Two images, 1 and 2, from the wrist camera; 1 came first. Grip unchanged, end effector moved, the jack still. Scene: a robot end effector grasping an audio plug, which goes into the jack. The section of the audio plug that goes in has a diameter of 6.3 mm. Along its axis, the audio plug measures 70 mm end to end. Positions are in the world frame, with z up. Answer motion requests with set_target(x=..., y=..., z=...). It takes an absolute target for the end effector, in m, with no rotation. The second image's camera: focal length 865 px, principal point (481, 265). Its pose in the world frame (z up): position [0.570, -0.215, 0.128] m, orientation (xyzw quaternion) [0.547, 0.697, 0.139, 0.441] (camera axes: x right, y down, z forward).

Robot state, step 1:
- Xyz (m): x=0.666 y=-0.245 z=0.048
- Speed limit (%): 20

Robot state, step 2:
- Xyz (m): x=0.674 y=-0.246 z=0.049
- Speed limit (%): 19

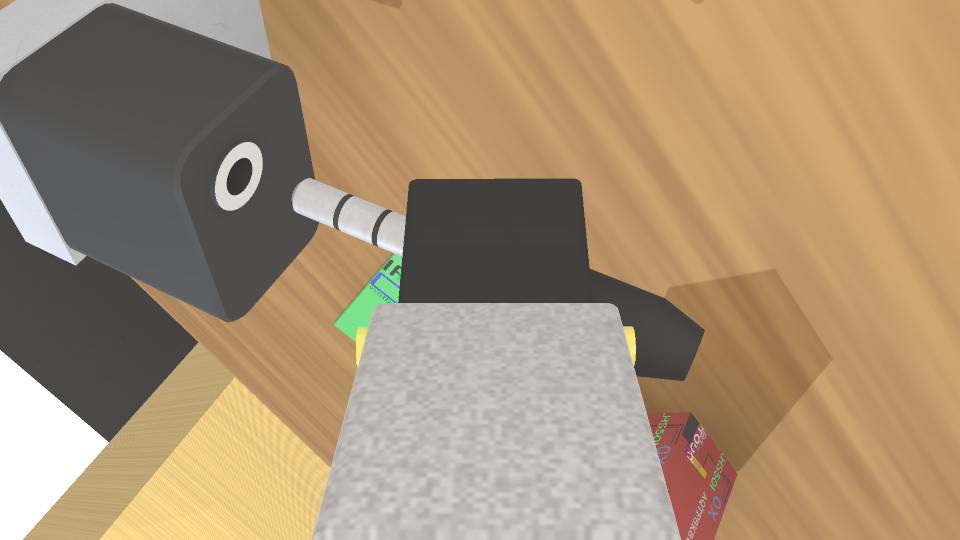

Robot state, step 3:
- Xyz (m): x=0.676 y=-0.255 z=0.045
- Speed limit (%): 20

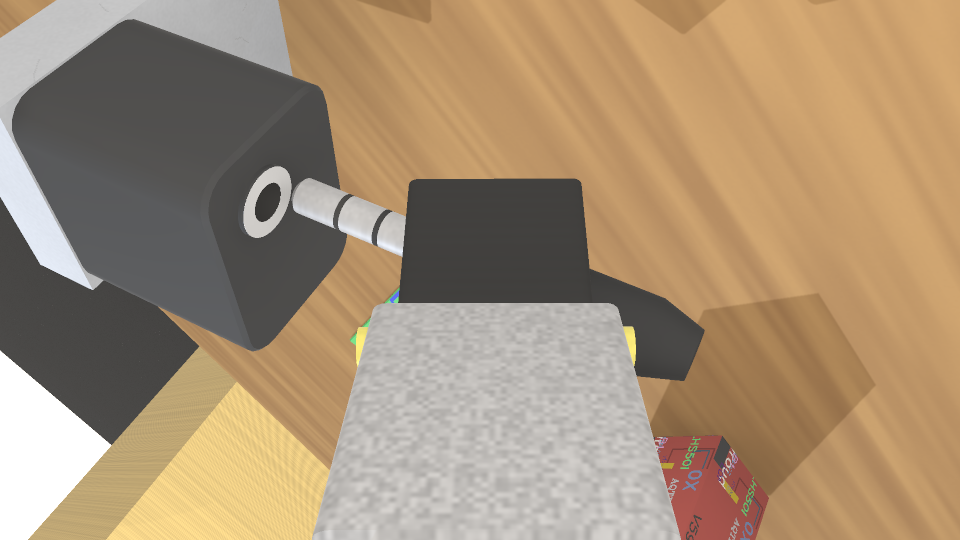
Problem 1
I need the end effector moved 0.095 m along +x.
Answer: set_target(x=0.771, y=-0.255, z=0.045)
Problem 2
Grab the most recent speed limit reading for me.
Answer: 20%
